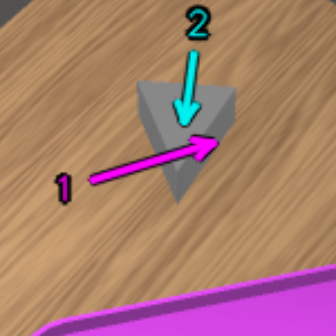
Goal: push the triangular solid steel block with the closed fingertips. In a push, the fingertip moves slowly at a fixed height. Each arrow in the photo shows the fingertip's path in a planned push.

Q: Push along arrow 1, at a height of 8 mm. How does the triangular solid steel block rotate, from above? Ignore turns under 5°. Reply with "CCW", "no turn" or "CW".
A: CCW
